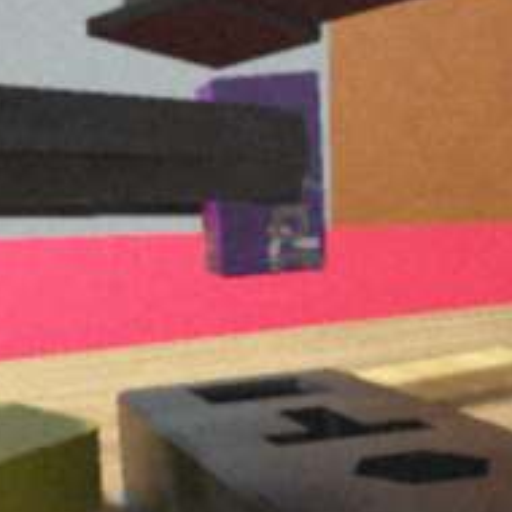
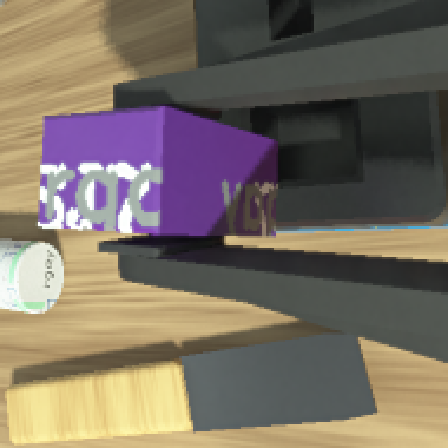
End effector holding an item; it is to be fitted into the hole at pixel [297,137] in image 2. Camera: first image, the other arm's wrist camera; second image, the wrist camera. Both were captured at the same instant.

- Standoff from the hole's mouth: 26.1 mm
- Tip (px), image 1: (264, 272)
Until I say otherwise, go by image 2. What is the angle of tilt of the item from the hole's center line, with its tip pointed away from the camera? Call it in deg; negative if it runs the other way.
0.1
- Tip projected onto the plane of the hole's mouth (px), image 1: (269, 378)
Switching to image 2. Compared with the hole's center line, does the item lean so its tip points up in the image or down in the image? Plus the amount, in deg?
Up, 0.2°
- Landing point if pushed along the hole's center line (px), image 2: (271, 196)
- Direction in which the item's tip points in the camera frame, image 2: [0.64, 0.09, 0.77]
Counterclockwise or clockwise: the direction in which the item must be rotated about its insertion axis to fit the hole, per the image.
counterclockwise
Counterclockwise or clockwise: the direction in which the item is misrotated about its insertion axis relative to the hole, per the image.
clockwise
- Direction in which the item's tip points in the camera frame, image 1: [0.08, 0.98, 0.17]
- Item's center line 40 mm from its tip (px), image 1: (256, 103)
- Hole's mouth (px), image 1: (258, 390)
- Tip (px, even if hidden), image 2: (222, 188)
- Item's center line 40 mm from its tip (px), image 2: (114, 172)
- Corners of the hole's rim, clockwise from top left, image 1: (194, 389), (296, 378), (327, 391), (218, 403)
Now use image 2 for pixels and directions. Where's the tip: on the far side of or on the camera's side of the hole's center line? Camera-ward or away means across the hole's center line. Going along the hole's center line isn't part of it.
Far side
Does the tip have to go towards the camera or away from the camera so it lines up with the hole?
Towards
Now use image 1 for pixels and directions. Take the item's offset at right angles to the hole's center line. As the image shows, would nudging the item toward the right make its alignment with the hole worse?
Yes
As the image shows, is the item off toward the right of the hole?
Yes
